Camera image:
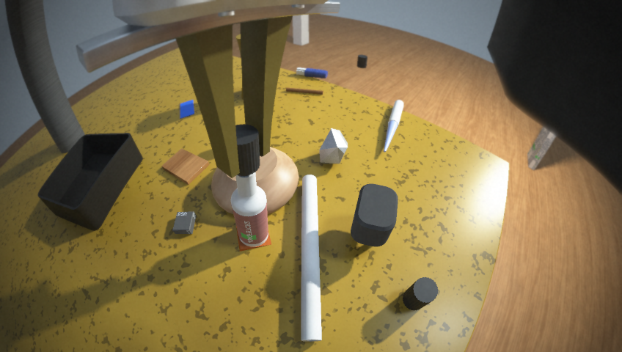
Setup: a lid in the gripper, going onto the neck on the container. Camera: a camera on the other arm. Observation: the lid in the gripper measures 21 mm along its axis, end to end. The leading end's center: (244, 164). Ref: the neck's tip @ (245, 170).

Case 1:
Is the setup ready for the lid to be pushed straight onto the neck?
Yes. It's lined up and straight, so guide it straight on.
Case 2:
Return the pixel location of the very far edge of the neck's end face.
(244, 163)
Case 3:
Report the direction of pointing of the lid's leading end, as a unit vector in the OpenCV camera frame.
[-0.10, 0.70, 0.71]
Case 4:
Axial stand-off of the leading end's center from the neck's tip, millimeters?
4 mm
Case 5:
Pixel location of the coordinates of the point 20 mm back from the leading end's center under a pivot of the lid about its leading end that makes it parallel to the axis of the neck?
(241, 135)
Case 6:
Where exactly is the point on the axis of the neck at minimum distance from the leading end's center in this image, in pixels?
(244, 164)
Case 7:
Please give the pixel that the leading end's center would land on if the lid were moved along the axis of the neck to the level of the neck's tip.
(244, 170)
